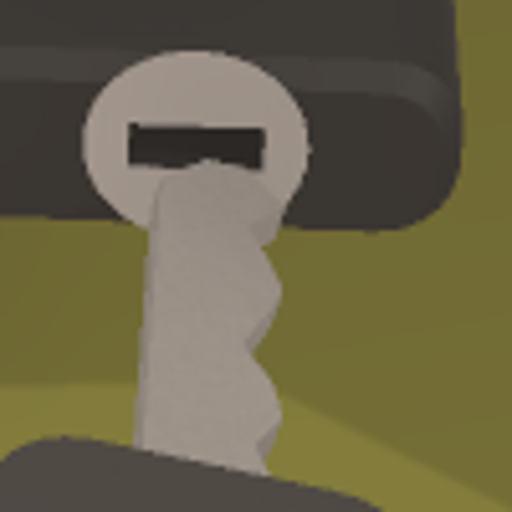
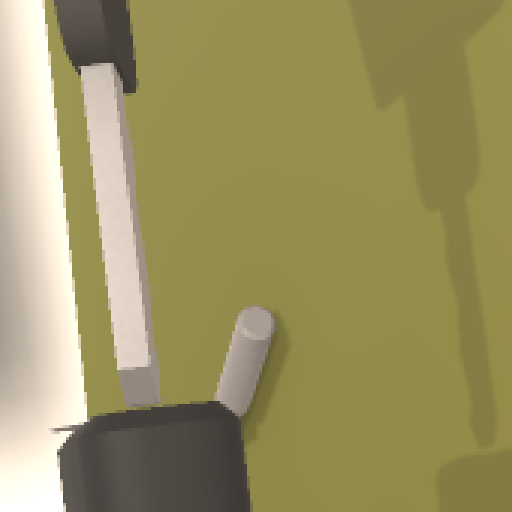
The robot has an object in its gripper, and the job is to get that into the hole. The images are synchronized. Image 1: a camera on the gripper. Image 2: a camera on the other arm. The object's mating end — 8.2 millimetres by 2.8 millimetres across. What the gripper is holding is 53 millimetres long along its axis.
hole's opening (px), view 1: (195, 147)
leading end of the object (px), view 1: (220, 181)
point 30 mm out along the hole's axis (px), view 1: (179, 464)
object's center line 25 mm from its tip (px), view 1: (210, 442)
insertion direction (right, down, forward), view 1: [0.03, -0.69, 0.72]
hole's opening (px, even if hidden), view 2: (130, 421)
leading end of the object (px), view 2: (143, 404)
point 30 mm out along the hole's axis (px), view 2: (87, 76)
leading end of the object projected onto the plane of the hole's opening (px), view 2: (145, 420)
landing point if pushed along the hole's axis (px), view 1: (221, 168)
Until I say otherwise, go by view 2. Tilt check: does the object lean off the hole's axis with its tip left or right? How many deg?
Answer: 0°
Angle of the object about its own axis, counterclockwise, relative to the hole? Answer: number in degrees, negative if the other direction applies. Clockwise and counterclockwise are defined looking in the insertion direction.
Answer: -13
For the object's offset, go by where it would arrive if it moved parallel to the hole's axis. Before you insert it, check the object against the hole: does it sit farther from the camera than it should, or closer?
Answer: Farther
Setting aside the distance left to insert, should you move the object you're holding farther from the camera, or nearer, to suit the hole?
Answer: Nearer
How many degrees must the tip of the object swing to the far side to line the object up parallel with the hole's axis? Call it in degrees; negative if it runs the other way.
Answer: 0
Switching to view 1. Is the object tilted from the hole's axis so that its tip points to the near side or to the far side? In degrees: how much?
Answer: 0°
